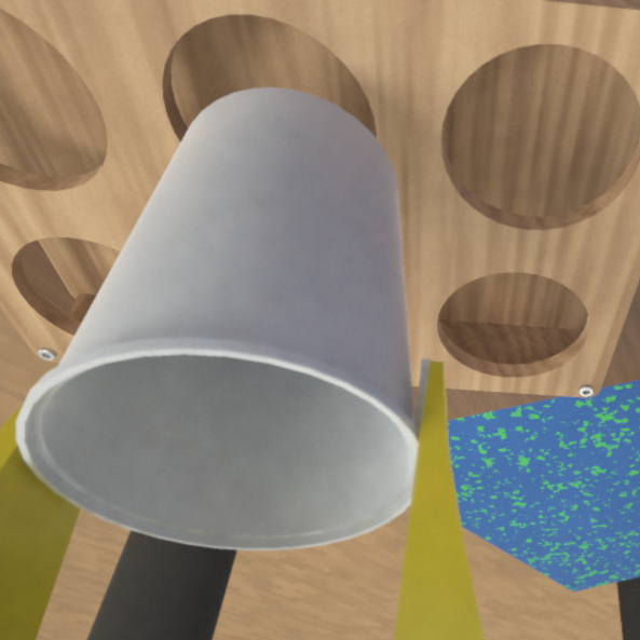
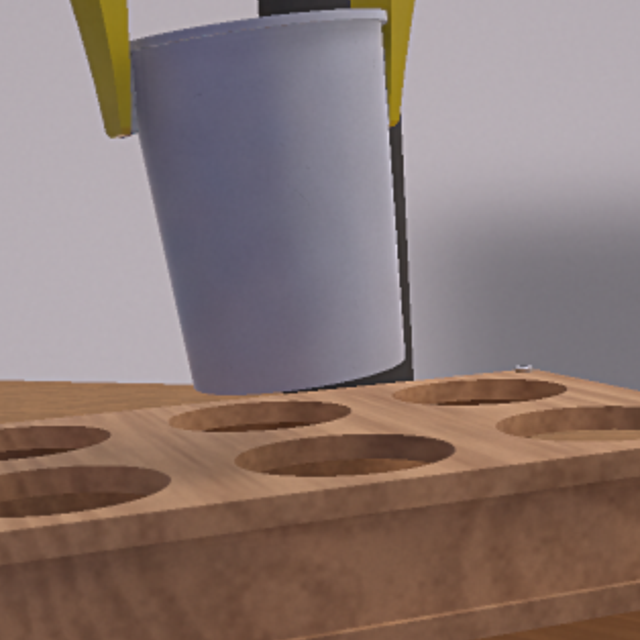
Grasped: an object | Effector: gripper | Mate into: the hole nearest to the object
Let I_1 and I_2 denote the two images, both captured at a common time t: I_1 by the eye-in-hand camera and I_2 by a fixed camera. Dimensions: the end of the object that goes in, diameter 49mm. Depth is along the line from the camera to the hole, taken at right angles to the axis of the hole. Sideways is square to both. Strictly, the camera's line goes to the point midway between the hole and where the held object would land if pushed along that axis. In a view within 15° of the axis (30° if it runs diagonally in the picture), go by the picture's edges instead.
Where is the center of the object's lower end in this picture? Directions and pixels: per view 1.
(293, 189)

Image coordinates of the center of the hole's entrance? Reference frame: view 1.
(272, 125)

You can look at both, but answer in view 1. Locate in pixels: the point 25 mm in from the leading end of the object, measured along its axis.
(279, 260)

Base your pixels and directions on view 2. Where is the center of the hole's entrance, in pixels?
(344, 453)

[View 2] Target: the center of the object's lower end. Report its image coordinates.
(299, 371)

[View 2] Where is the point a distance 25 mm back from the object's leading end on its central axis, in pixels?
(284, 264)

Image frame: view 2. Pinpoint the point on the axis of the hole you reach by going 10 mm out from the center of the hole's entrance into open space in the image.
(342, 411)

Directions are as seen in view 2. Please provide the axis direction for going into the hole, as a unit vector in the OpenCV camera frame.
[0.05, 0.99, 0.13]

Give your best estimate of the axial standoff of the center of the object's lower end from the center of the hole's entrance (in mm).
20 mm

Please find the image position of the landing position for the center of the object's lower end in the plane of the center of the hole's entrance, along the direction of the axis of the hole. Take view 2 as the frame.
(304, 454)

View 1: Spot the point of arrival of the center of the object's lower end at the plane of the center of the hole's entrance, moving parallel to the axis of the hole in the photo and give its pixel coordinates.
(309, 143)

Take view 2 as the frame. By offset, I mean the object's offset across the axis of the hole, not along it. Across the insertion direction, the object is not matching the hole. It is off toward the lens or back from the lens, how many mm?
Back from the lens, 1 mm.

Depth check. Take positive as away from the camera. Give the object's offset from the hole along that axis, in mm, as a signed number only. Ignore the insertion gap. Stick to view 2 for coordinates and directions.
+1

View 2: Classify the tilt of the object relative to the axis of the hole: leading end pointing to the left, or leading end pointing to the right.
right

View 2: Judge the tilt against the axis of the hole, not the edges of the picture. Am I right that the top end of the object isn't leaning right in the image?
Yes

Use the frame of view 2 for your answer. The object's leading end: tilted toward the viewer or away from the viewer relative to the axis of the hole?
away
